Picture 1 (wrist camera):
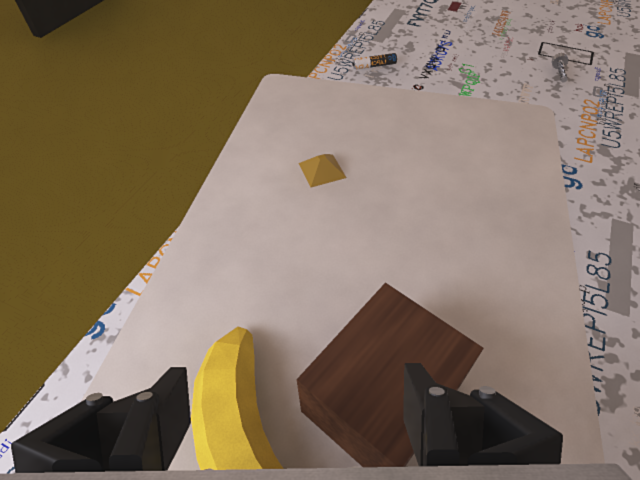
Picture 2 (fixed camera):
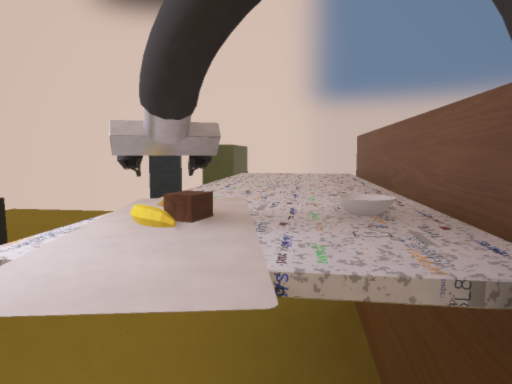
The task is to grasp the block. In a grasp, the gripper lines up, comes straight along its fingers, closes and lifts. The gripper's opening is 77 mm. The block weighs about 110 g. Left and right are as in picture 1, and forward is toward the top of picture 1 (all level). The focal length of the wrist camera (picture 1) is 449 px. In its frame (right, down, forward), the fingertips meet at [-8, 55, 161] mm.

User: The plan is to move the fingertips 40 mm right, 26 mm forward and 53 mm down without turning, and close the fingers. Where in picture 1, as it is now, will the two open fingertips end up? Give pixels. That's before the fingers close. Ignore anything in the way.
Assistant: [307, 379] and [465, 377]

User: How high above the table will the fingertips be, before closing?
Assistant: 34 mm

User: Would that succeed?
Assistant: No
